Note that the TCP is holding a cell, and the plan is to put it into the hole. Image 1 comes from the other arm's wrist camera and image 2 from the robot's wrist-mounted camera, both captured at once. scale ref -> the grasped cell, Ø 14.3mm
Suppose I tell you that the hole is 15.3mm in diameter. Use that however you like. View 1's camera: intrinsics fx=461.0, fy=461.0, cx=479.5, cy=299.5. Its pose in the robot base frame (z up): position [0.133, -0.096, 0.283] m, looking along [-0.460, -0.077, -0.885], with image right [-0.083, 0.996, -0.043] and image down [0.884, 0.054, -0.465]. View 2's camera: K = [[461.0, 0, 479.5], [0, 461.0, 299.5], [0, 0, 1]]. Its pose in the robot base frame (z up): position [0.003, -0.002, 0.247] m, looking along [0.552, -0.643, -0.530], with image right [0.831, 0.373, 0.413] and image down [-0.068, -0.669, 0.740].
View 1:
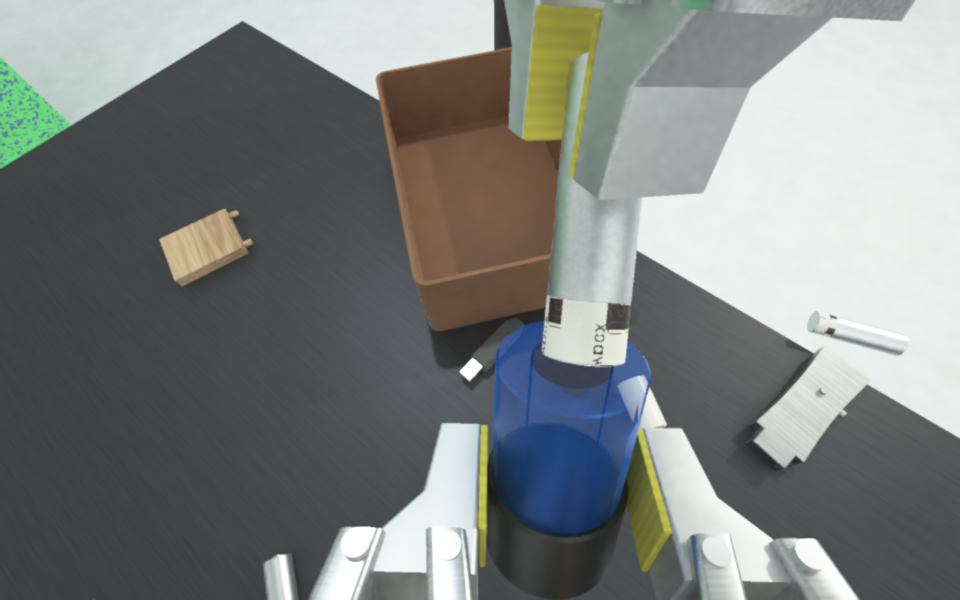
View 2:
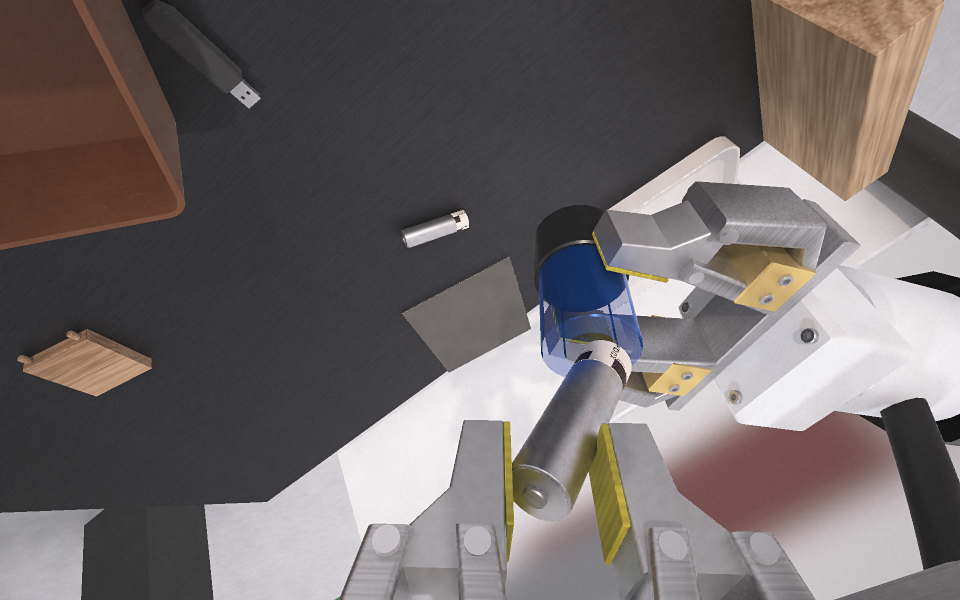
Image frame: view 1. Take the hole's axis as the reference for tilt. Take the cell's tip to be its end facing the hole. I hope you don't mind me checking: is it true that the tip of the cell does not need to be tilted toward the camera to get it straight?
Yes
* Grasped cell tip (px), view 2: [605, 361]
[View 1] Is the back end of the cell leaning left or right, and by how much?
Left, 2.7°
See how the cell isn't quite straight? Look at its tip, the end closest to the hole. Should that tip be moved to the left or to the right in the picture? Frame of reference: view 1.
Left
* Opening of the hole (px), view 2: [591, 351]
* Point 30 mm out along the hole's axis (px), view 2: [604, 446]
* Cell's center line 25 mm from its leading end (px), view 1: [596, 215]
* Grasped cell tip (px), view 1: [582, 358]
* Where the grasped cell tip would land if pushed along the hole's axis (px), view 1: [579, 373]
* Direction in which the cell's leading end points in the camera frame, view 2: [0.48, -0.42, 0.77]
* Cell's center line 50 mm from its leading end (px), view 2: [536, 495]
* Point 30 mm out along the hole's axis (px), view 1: [593, 207]
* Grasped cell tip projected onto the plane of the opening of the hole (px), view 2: [604, 352]
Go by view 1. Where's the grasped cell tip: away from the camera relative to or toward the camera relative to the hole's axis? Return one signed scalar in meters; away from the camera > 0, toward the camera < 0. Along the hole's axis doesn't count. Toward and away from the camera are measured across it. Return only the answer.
-0.0032
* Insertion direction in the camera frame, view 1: [-0.01, 0.85, 0.52]
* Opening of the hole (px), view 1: [571, 360]
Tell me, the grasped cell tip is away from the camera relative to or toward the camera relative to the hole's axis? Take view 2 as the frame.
Away
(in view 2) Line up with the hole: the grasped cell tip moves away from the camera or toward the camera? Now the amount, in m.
Toward, 0.0012 m
